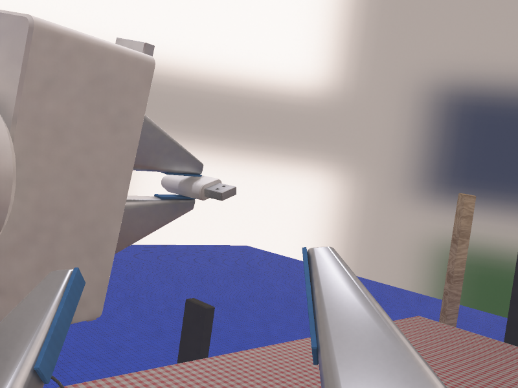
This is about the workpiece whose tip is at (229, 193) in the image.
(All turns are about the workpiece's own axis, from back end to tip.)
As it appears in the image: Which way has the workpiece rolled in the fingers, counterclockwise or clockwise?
Counterclockwise
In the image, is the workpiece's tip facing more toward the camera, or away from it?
Toward
